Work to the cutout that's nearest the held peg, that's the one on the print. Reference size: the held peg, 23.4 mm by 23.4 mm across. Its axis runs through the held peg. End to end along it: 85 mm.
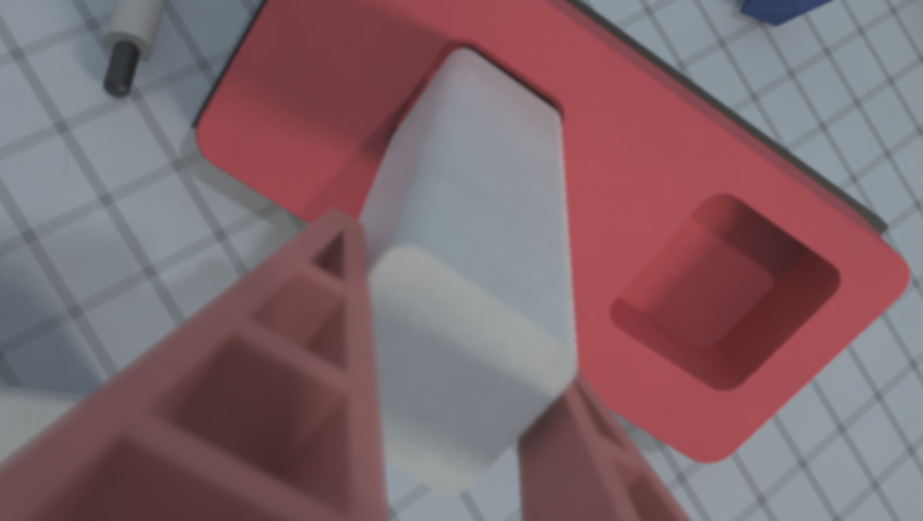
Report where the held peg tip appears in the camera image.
[473, 134]
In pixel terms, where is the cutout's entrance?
[472, 129]
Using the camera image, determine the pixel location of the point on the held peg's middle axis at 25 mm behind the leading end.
[465, 182]
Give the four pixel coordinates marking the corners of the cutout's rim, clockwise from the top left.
[457, 35], [566, 111], [486, 215], [380, 146]
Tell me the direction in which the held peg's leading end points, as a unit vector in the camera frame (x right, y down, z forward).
[0.16, -0.48, 0.86]
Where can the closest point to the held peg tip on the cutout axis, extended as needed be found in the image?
[472, 134]
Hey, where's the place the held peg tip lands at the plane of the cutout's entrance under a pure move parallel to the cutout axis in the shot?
[473, 130]
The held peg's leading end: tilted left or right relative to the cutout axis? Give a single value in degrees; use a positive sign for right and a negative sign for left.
5
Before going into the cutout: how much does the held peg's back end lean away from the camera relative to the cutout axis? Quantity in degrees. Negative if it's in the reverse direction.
-1
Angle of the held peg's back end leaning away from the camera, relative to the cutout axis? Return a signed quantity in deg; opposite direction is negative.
-1
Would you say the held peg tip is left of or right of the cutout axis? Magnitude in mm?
right, 0.2 mm
